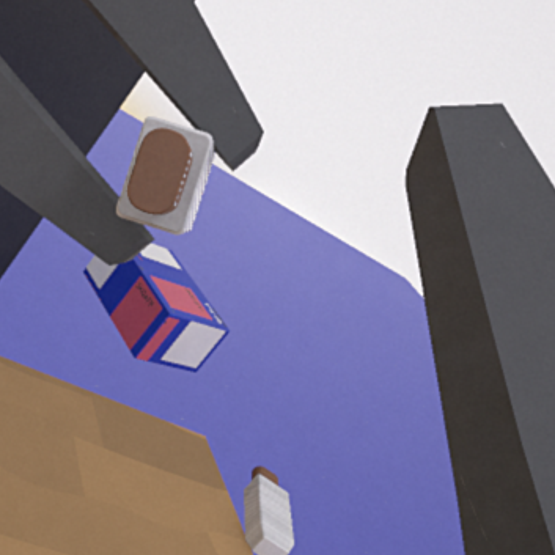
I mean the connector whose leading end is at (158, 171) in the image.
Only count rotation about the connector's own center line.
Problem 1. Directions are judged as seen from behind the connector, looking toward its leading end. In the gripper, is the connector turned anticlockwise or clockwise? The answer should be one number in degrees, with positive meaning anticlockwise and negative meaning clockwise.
-31
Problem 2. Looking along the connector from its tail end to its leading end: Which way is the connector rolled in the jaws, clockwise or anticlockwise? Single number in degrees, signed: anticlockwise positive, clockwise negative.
-31
